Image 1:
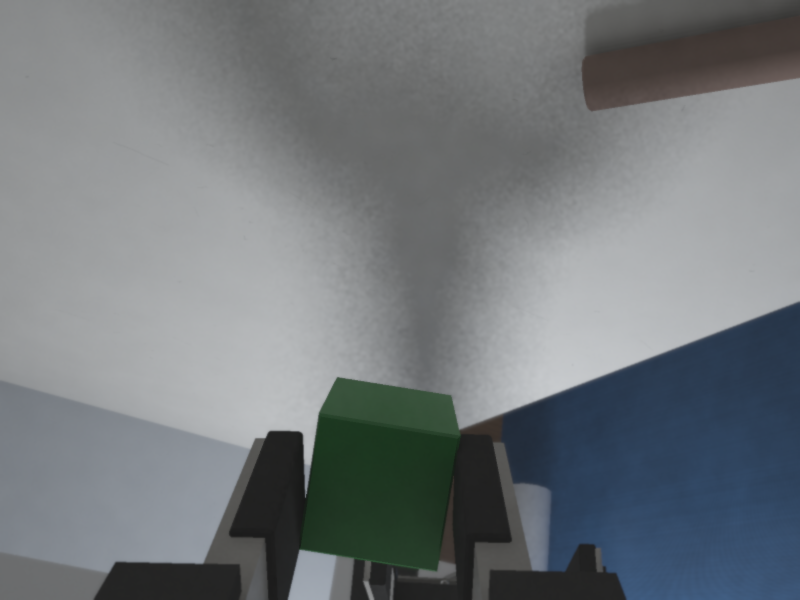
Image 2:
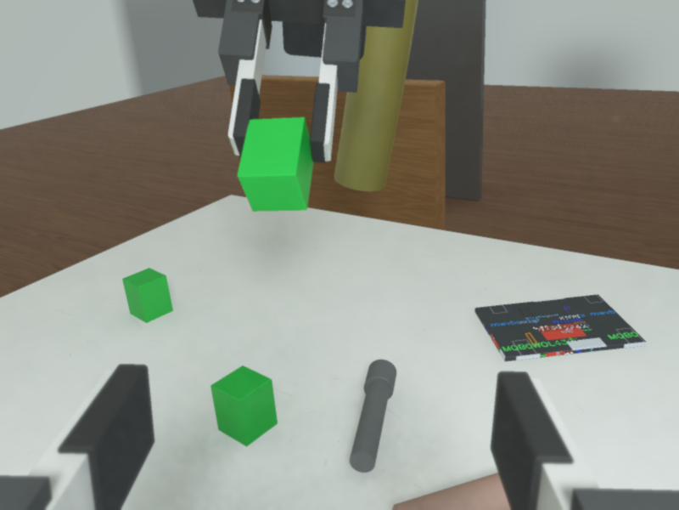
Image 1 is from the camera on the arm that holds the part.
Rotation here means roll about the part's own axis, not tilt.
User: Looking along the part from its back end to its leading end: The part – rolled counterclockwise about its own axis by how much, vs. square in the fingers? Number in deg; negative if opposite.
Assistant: -8
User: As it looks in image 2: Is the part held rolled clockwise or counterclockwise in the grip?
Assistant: counterclockwise
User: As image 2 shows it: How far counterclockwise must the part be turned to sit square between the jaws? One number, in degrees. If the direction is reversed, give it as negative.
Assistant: -8
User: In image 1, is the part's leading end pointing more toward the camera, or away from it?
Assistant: away
